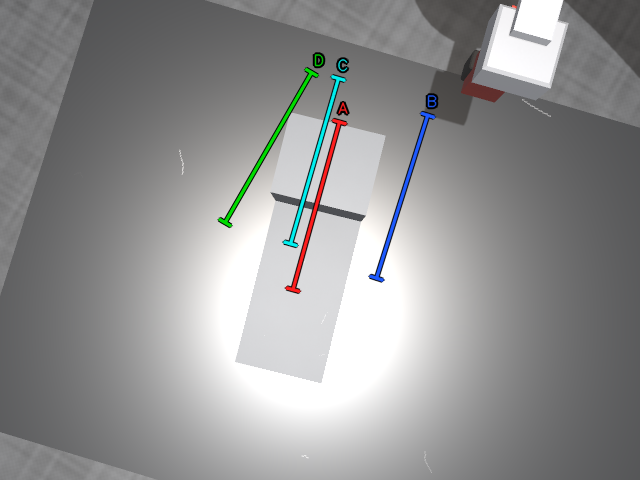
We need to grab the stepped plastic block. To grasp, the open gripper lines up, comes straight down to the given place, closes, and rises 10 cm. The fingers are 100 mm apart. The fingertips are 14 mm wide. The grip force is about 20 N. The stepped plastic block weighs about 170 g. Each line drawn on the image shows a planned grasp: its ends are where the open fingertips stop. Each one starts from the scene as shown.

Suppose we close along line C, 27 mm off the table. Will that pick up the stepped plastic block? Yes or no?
Yes

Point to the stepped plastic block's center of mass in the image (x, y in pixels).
(318, 208)

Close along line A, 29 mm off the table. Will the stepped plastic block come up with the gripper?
Yes.
